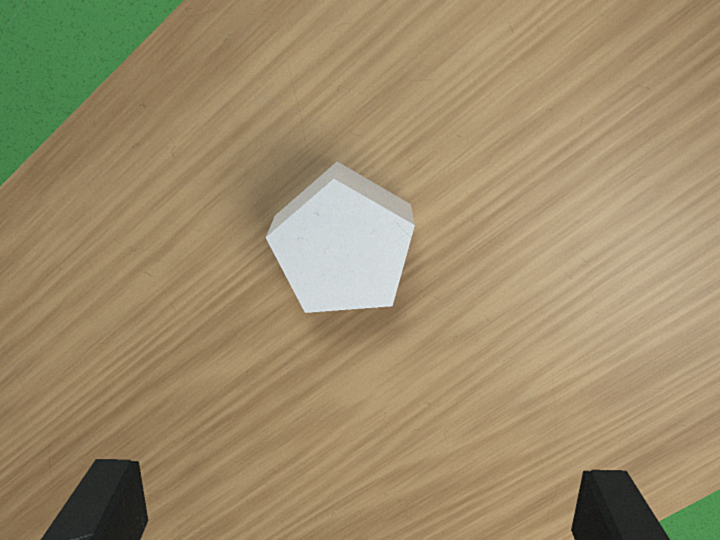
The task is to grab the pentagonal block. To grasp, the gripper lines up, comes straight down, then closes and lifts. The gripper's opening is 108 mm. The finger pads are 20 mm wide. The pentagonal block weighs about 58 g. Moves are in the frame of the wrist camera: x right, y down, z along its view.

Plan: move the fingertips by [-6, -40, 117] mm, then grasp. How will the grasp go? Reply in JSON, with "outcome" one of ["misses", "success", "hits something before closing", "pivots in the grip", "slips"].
{"outcome": "success"}

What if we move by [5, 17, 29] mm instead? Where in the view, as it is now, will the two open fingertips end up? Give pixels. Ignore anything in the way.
[193, 513] and [558, 521]

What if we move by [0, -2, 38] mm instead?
[186, 442] and [534, 449]
